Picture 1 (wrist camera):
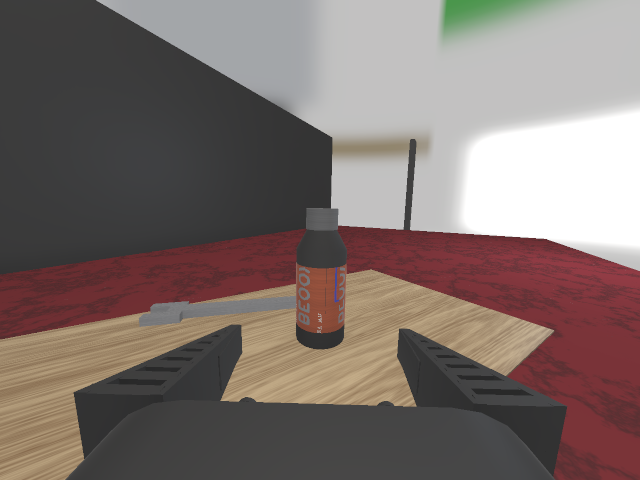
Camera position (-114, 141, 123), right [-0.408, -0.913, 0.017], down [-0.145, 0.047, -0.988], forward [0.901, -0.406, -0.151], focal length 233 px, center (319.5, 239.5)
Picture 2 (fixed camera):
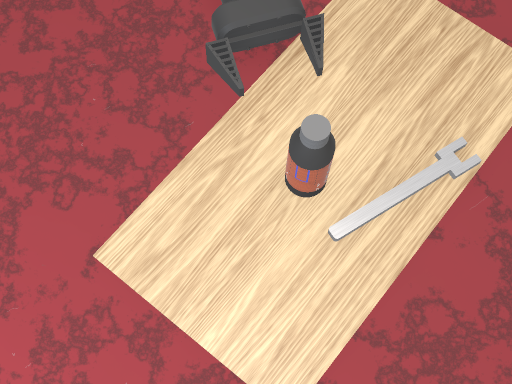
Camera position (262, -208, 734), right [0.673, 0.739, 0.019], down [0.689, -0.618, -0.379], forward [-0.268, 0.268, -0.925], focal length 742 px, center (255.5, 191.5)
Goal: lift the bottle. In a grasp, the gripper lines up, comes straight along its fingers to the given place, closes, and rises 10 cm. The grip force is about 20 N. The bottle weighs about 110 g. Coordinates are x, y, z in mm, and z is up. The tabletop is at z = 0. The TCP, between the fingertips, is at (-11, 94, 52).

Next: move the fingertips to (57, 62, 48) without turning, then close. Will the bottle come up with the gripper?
No

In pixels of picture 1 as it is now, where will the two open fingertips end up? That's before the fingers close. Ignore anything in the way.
(272, 292) and (369, 294)

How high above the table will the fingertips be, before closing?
48 mm

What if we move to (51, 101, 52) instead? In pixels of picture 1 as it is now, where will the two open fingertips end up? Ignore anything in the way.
(222, 297) and (331, 300)

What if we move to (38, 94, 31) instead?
(235, 329) and (347, 331)

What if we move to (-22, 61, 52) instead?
(307, 336) and (459, 339)
